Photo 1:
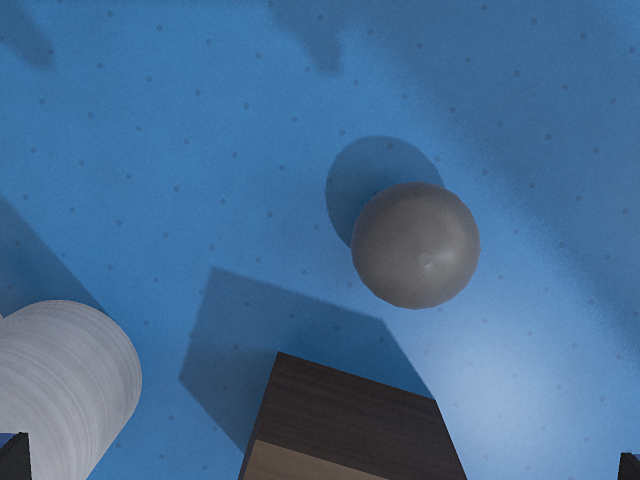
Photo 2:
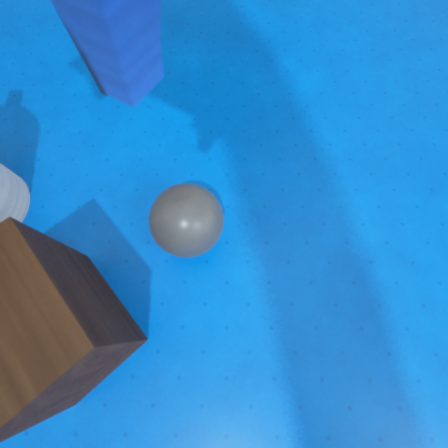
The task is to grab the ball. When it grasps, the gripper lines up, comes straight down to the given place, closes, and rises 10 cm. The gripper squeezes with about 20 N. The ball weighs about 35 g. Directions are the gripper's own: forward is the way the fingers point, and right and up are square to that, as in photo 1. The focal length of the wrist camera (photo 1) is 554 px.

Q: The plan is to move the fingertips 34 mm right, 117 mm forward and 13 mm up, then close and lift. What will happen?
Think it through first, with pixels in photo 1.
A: Open fingertips: [286, 249] and [551, 256]
Their height above the table: 29 mm
Way in: clear.
The fingers overlap it by 19 mm from their tips.
Width at the pads: 46 mm
Once gripped, the pads press on it about 10° from head-on.
Weight: about 35 g
Center of mass: [414, 245], 2 mm horizontally from the middle of where it's gripped
The pads can hold that.
Answer: It's held firmly, and lifts cleanly.
